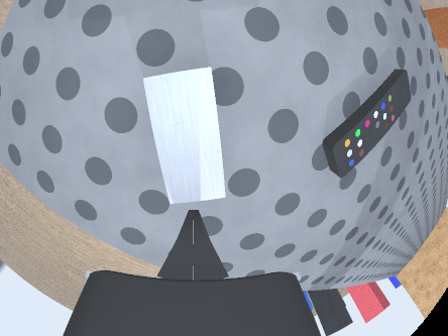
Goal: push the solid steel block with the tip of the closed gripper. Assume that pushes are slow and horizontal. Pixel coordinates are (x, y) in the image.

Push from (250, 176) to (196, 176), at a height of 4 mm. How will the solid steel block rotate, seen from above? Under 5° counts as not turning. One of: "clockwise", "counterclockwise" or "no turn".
clockwise
